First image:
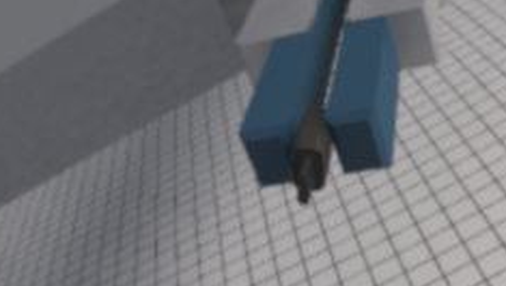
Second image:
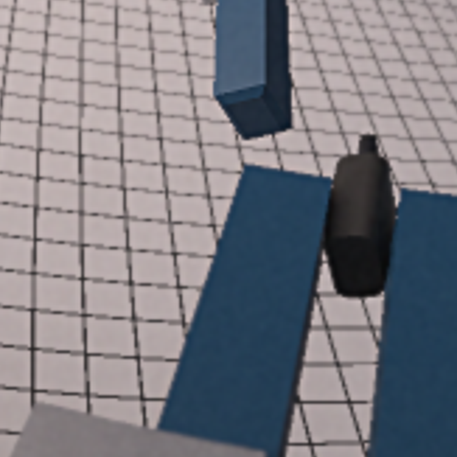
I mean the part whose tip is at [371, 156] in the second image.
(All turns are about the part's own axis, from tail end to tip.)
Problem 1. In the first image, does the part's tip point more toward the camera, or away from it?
Toward

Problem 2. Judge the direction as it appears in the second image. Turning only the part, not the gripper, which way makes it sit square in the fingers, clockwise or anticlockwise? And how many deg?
15° clockwise

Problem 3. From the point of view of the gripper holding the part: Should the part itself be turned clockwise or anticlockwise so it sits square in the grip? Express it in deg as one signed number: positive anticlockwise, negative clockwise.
-15
